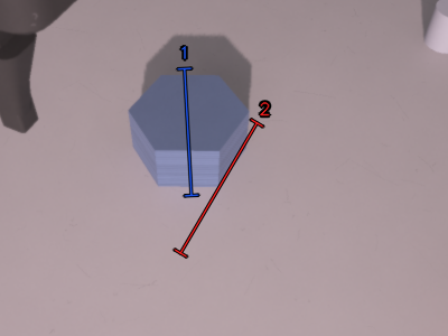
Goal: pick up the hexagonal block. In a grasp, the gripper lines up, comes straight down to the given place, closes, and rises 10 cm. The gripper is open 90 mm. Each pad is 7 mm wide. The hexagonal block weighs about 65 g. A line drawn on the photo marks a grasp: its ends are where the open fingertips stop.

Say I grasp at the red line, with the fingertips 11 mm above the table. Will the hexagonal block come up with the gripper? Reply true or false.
false
